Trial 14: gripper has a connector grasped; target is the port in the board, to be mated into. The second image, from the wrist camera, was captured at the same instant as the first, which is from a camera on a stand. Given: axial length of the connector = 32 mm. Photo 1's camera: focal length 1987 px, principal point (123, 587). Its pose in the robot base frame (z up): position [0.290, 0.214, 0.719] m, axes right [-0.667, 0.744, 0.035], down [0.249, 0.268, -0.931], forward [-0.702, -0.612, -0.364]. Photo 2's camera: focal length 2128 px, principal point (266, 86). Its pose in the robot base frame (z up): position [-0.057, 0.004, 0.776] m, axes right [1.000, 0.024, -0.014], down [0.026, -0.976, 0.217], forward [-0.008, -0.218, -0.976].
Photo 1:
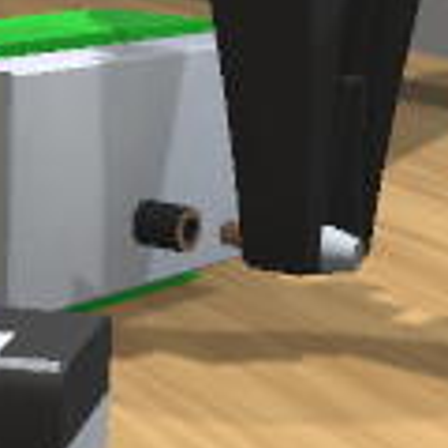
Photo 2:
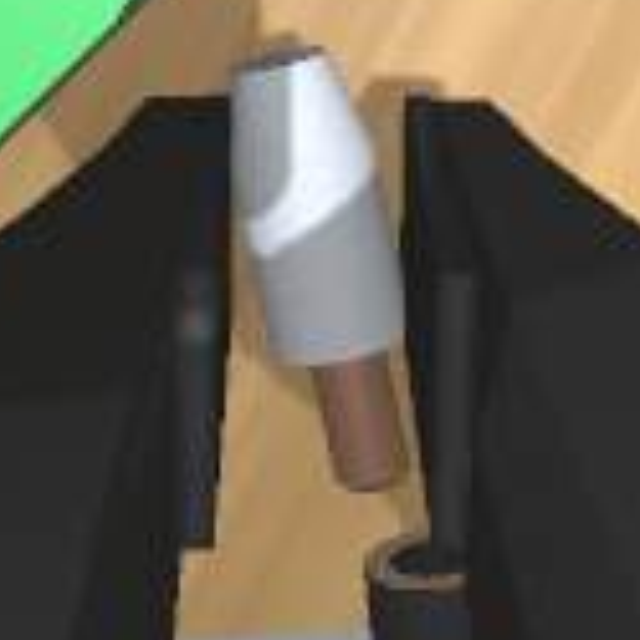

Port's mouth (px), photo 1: (189, 230)
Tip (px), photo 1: (222, 232)
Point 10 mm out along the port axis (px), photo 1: (228, 236)
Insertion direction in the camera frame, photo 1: [-0.82, -0.23, 0.52]
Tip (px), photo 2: (375, 482)
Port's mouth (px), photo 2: (432, 559)
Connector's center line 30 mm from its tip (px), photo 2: (284, 83)
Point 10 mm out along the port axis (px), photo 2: (420, 430)
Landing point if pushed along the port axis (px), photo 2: (383, 563)
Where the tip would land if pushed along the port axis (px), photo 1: (198, 228)

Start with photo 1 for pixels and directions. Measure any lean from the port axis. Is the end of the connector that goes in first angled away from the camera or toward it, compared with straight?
toward

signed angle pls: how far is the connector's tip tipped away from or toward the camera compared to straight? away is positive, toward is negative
-7°

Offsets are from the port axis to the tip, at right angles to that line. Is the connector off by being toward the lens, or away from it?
Away from the lens, 3.5 mm.

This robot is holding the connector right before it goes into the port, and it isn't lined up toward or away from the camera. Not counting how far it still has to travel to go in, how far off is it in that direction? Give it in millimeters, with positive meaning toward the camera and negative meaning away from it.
-3.5 mm

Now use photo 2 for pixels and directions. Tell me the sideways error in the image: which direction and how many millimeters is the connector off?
Left, 3.6 mm

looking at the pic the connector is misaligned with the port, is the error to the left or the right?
to the left
